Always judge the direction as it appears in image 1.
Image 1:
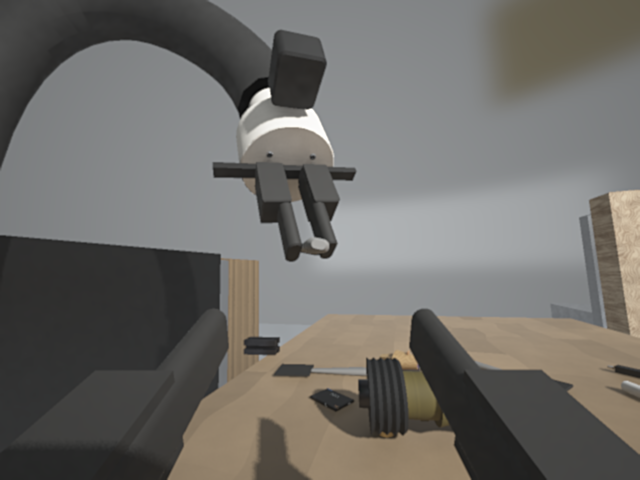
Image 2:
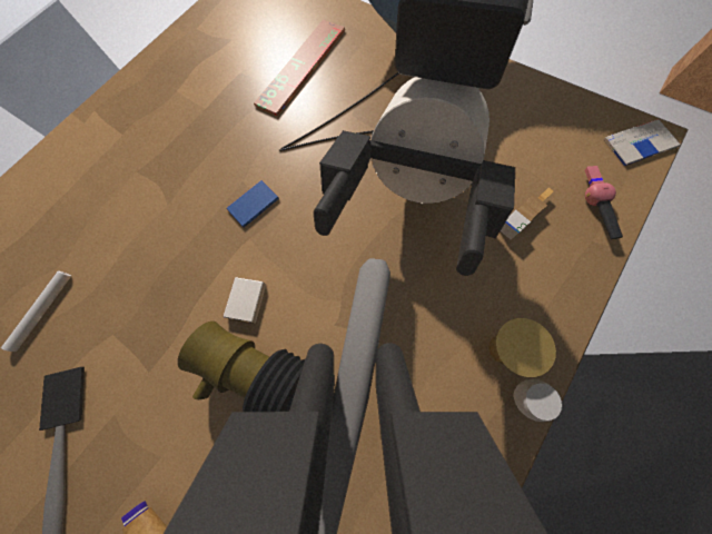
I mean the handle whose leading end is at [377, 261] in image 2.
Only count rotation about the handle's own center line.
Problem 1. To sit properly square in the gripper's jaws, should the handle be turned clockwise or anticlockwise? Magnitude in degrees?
anticlockwise, 15.9°
